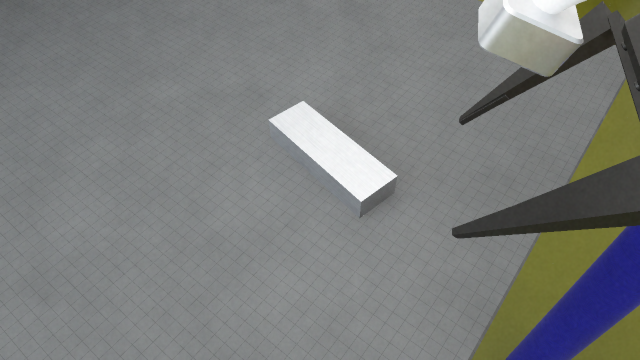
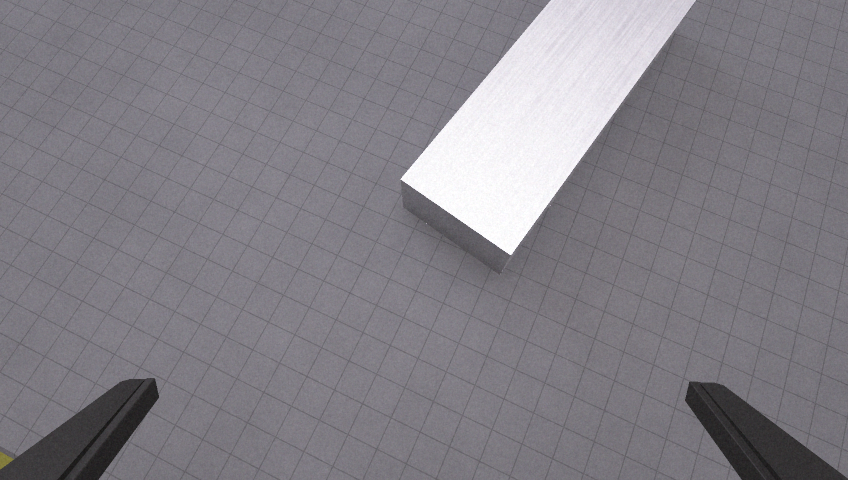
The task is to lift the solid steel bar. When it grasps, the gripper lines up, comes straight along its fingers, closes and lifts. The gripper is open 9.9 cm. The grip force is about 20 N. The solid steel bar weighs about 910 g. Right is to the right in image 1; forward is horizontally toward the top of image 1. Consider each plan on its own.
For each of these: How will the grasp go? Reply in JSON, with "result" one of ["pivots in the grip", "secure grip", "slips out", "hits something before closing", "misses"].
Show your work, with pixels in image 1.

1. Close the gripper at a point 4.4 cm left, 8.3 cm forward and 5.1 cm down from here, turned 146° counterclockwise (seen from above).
Open fingertips: [337, 168] and [413, 114]
Their height above the table: 1.6 cm
Way in: a finger hits the solid steel bar at [330, 158].
Answer: {"result": "hits something before closing"}

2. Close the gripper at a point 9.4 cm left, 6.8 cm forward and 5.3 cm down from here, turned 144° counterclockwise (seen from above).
Open fingertips: [278, 182] and [363, 127]
Their height above the table: 1.4 cm
Way in: clear.
The fingers overlap it by 1.3 cm from their tips.
Width at the pads: 4.0 cm
Once gripped, the pads press on it head-on.
Weight: about 910 g
Center of mass: [329, 155]
The pads can hold that.
Answer: {"result": "secure grip"}
